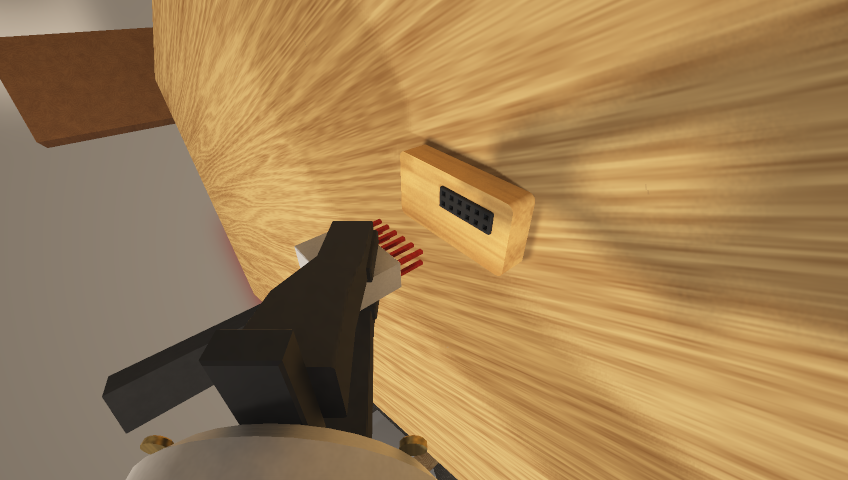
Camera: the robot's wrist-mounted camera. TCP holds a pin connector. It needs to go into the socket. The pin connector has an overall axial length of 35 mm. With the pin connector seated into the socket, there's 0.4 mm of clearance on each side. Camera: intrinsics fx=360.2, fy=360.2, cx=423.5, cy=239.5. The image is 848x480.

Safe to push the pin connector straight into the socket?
Yes. It's lined up and straight, so guide it straight in.
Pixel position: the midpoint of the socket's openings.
(462, 210)
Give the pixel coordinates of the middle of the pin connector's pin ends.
(400, 240)
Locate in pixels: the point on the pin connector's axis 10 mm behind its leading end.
(378, 251)
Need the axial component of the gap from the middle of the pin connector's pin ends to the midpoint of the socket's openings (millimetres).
34.4 mm
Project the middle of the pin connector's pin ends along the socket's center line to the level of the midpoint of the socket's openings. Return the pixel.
(462, 210)
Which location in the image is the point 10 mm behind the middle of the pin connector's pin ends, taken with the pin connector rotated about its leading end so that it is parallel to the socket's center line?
(378, 250)
